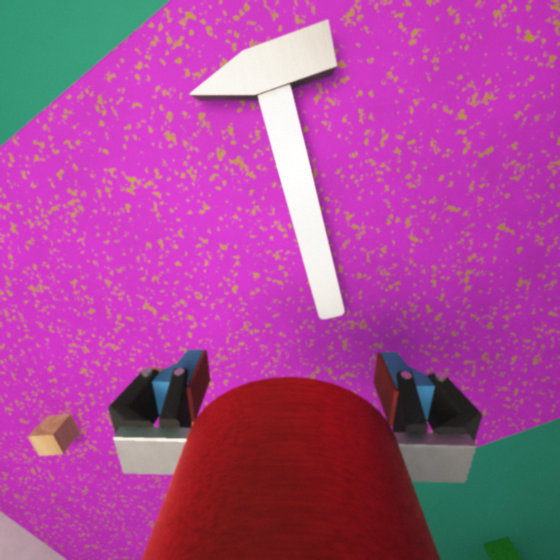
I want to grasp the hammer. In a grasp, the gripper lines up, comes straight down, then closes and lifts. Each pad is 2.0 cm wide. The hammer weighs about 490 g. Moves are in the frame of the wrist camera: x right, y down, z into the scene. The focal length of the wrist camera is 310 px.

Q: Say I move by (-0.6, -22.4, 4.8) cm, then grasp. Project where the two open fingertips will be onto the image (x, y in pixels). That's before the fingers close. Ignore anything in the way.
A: (216, 21) and (344, 18)

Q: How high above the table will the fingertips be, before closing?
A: 1.1 cm

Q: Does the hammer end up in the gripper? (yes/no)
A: no
